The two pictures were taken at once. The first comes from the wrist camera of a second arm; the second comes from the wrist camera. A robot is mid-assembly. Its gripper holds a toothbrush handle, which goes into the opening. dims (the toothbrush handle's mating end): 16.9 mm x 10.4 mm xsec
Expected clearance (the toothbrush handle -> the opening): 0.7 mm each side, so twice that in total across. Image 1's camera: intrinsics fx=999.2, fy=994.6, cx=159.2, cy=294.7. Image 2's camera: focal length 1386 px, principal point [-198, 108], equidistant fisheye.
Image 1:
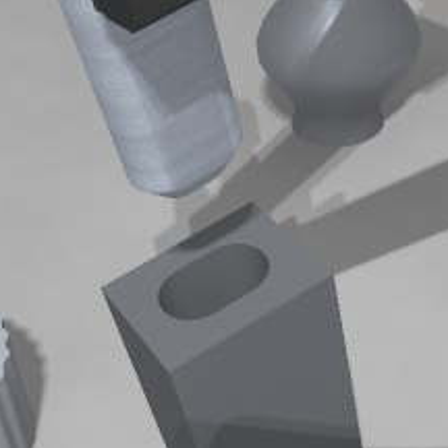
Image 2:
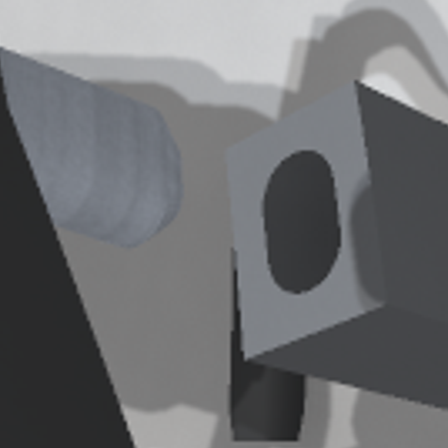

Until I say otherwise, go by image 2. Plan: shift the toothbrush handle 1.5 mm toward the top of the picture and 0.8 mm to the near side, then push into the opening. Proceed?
No. Tilt the toothbrush handle's rear end 4° to the near side, pivoting on its leading end. Then make that move, and push it straight in.
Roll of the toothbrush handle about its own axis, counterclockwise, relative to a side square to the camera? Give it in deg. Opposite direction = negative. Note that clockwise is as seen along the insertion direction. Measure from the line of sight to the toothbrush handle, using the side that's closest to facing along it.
35
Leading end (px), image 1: [191, 174]
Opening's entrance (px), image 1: [213, 280]
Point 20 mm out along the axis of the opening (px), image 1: [184, 183]
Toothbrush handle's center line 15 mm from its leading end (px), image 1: [164, 89]
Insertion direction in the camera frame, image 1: [0.24, 0.67, 0.70]
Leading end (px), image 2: [164, 186]
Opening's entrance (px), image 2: [300, 221]
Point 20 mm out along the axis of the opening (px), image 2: [185, 179]
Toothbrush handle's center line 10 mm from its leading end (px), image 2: [95, 161]
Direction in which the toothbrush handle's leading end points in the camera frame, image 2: [0.88, 0.30, 0.37]
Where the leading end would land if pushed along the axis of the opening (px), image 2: [292, 230]
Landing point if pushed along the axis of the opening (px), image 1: [222, 283]
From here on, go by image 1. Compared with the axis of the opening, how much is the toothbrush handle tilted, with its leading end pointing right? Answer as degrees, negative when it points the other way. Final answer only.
1
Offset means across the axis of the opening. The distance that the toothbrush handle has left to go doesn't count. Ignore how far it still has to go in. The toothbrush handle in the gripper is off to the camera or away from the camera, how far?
To the camera, 1.1 mm.
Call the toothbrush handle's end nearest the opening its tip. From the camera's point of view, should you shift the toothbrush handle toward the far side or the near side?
The far side
